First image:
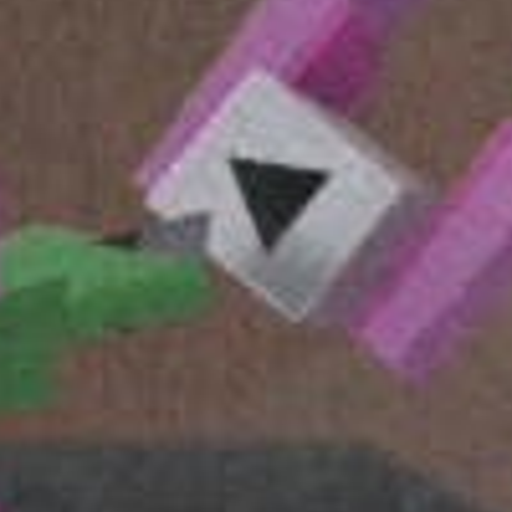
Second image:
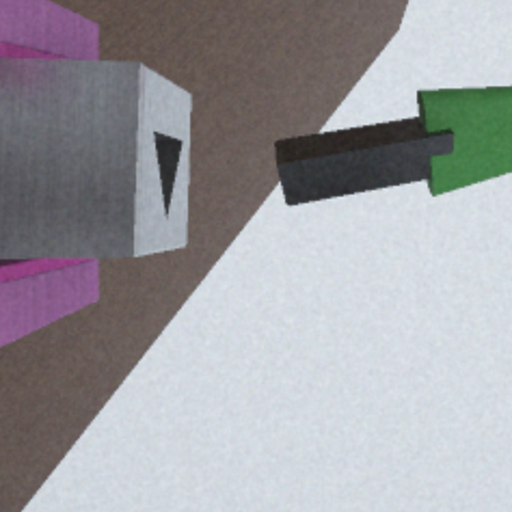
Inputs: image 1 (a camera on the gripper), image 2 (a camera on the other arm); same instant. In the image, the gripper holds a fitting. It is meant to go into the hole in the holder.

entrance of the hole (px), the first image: [275, 194]
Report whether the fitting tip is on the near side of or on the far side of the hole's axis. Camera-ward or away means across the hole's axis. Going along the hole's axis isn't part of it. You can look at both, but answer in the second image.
far side
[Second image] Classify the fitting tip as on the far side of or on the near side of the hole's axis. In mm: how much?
8.2 mm to the far side
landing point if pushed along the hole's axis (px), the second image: [188, 169]
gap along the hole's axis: 10.5 mm
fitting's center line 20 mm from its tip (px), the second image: [435, 142]
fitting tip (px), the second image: [279, 170]
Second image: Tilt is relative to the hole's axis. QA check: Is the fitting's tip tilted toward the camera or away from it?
The tip is tilted 5.6° toward the camera.
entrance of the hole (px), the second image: [168, 164]
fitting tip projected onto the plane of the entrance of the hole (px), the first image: [220, 258]
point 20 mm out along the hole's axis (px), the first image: [196, 163]
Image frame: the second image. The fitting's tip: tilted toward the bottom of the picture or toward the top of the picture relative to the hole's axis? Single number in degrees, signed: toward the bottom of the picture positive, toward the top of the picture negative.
+11.1
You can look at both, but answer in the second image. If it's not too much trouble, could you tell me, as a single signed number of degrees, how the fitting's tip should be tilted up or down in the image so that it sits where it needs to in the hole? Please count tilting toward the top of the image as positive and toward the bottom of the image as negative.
+11.1°
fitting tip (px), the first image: [177, 248]
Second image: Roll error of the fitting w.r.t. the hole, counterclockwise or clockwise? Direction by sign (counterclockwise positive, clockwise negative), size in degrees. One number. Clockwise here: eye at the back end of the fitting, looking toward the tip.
+25.2
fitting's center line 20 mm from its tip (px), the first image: [104, 271]
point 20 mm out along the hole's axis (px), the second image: [354, 166]
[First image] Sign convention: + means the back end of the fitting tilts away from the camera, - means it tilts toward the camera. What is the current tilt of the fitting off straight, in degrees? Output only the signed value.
-8.9
